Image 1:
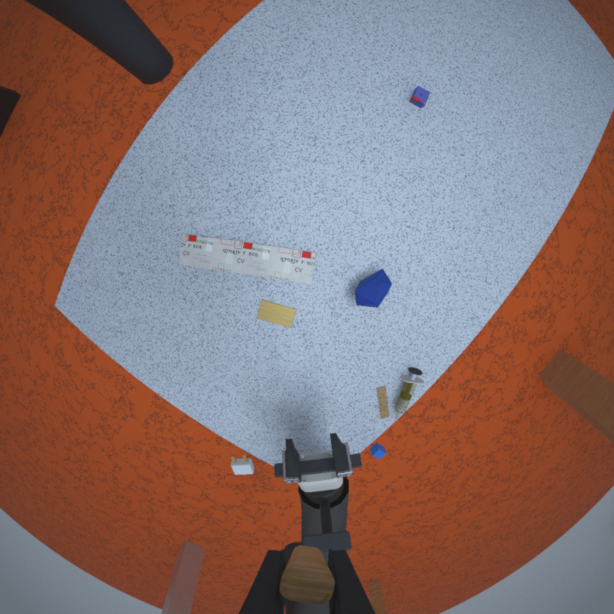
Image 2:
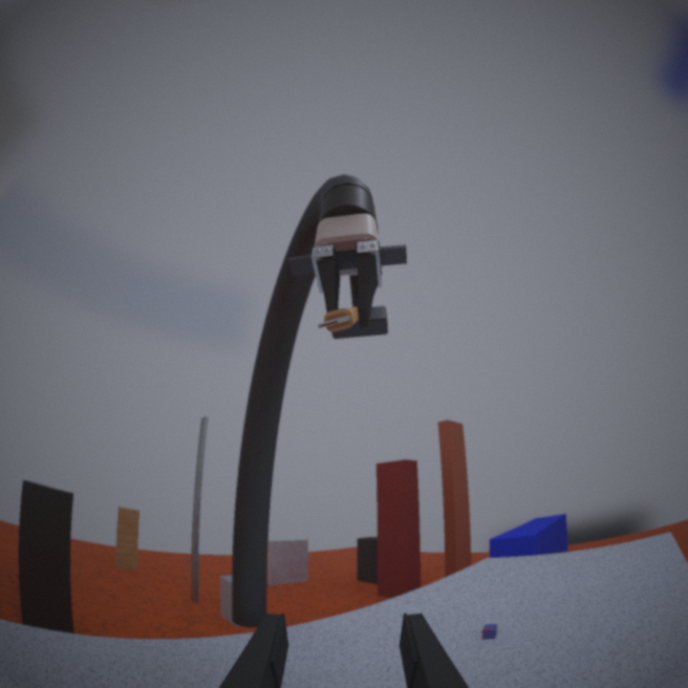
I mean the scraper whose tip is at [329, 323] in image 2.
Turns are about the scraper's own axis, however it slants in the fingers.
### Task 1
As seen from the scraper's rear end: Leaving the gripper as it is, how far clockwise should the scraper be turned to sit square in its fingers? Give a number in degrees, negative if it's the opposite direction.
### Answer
-10
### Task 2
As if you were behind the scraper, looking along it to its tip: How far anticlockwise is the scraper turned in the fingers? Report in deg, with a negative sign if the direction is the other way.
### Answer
-10
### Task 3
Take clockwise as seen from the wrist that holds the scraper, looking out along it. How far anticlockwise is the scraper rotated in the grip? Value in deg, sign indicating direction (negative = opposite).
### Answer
-10
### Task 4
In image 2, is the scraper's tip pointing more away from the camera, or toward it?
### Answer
Toward
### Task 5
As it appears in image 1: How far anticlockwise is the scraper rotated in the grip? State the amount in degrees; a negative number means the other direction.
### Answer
-10
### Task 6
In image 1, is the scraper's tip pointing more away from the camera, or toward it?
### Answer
Away
